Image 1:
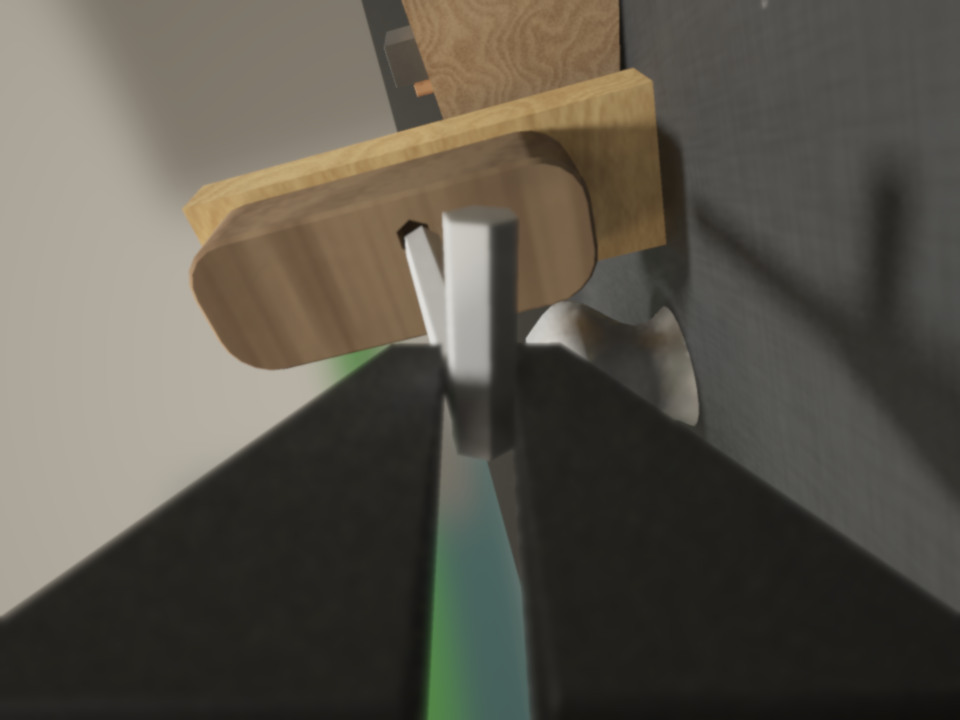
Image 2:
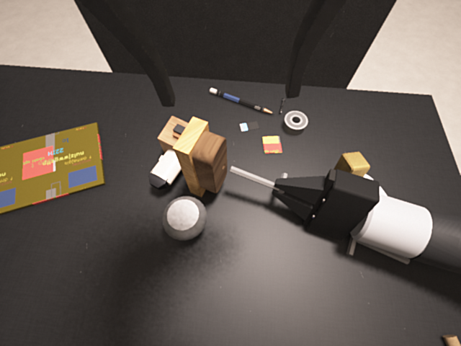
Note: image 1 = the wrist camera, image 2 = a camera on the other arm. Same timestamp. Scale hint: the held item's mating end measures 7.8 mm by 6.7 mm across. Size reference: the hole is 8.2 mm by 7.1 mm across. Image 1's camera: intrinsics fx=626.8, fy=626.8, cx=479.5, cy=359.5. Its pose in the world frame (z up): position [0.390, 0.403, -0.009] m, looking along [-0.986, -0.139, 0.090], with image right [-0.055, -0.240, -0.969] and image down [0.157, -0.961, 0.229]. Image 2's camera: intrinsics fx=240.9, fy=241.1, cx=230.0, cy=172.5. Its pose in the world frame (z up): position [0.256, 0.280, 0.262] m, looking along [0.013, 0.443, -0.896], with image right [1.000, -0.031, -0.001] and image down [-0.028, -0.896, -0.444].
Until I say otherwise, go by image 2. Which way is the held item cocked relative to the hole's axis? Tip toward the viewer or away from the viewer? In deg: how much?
9.9° toward
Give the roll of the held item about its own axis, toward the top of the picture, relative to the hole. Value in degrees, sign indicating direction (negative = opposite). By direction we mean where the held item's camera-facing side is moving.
13.8
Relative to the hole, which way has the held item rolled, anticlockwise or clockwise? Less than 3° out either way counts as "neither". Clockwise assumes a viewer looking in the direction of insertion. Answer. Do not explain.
Clockwise
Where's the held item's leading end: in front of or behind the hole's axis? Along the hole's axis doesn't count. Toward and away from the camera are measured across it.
Behind
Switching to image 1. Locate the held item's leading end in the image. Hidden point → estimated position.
(422, 244)
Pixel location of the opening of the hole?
(414, 236)
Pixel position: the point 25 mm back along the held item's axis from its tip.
(438, 287)
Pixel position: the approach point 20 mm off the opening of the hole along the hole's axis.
(411, 278)
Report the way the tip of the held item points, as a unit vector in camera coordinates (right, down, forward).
[-0.19, -0.46, 0.87]
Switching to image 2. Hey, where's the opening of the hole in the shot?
(223, 166)
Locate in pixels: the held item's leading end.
(230, 168)
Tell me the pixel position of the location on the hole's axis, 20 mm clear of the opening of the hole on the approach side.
(239, 172)
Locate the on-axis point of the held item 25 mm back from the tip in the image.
(250, 176)
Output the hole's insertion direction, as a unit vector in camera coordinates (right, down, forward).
[-0.91, -0.37, 0.18]
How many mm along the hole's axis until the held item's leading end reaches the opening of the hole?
8 mm
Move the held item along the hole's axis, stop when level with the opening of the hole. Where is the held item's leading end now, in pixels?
(224, 166)
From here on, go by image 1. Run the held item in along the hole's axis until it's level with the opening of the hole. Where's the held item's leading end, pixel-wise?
(423, 229)
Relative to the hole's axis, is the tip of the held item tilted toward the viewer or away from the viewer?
Away
